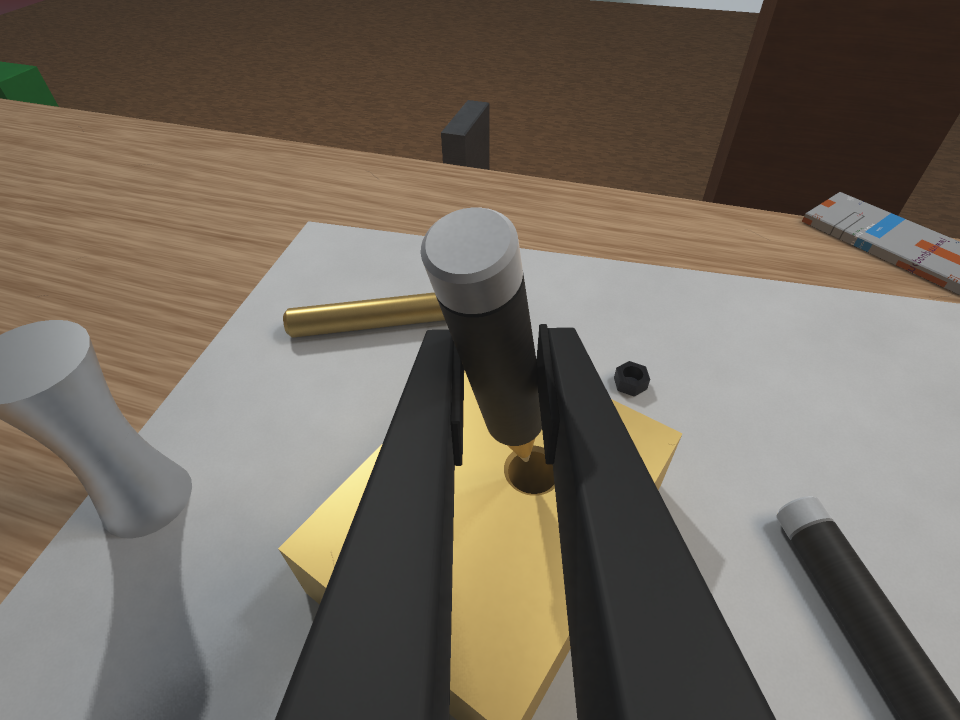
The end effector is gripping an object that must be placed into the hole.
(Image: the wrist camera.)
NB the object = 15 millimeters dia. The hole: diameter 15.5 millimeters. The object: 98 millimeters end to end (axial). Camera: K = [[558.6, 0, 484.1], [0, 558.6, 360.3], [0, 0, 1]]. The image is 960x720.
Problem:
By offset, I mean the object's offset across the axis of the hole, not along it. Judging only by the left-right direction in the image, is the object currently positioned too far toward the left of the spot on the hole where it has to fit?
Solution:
Yes

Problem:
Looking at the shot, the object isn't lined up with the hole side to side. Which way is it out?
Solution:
Left

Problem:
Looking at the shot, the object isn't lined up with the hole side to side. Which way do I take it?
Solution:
Right

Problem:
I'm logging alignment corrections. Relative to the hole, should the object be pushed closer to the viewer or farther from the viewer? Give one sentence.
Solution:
It should be pushed farther from the viewer.

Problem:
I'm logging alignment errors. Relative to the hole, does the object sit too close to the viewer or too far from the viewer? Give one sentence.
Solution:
It sits too close to the viewer.

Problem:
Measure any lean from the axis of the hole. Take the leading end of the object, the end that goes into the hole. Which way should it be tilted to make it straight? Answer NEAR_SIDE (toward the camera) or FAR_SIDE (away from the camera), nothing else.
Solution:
NEAR_SIDE

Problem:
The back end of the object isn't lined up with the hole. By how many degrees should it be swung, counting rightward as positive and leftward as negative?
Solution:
+6.5°

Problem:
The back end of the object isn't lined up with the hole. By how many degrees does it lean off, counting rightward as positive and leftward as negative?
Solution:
-6.5°

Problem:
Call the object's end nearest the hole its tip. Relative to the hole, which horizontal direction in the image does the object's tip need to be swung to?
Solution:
Left
